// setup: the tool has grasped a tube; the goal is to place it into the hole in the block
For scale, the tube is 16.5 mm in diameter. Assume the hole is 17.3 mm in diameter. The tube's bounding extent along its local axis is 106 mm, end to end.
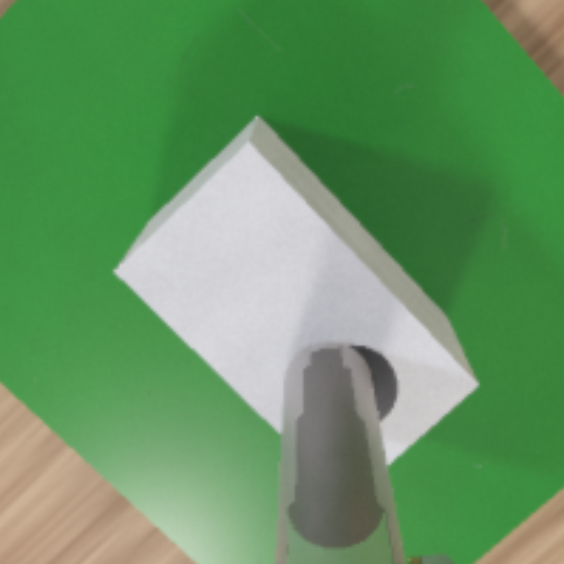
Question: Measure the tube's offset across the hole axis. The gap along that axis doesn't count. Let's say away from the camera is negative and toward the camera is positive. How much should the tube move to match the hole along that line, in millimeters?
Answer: -2 mm
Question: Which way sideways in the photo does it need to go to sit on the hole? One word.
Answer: right
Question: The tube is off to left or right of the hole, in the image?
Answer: Left
